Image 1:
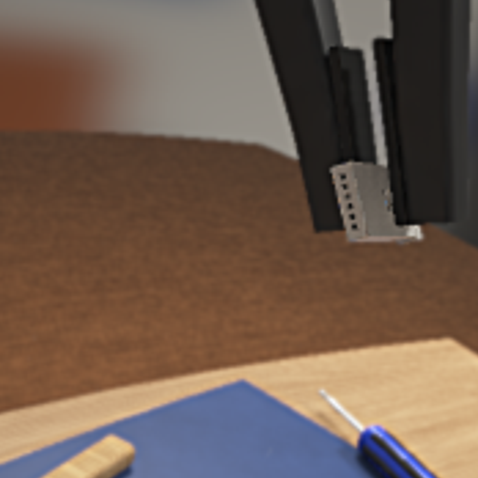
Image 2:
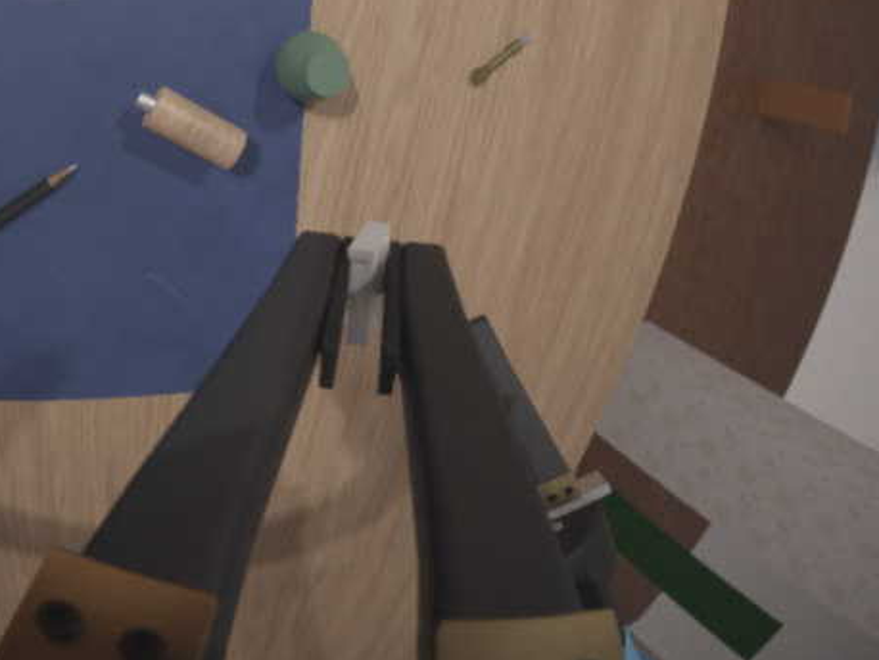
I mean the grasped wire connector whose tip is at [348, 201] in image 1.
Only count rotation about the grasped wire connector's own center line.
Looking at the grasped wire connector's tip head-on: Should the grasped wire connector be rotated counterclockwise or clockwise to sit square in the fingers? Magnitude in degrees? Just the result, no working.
Clockwise, 10.2 deg
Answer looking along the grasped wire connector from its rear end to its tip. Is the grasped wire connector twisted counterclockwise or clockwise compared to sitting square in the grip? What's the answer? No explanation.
Clockwise
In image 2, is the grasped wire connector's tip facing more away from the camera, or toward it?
Away
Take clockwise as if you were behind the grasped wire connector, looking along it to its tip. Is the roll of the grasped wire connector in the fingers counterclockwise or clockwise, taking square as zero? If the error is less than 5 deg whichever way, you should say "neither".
Clockwise
